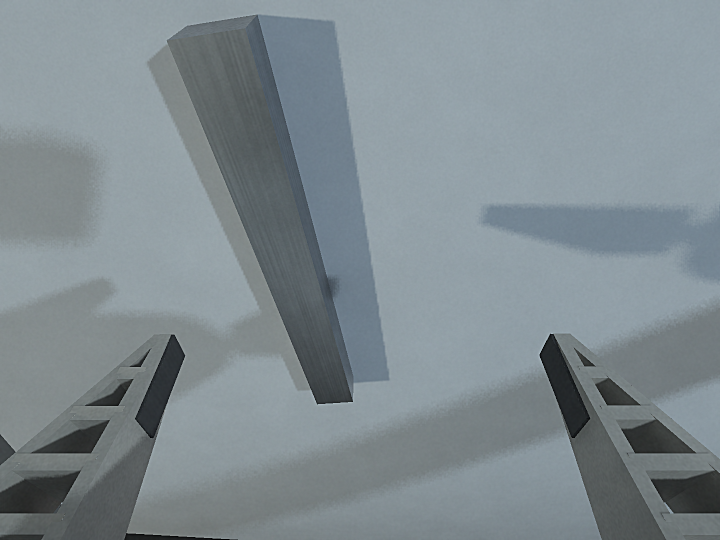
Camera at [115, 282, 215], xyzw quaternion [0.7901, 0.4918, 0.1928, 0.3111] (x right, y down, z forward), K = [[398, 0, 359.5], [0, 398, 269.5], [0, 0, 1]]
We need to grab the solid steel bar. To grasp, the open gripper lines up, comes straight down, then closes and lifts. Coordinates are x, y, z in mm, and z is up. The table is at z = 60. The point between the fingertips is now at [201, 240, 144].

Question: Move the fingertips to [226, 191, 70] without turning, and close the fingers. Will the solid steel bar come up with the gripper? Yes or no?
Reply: Yes

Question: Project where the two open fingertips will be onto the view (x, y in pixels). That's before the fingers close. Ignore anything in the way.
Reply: [191, 277] and [401, 276]
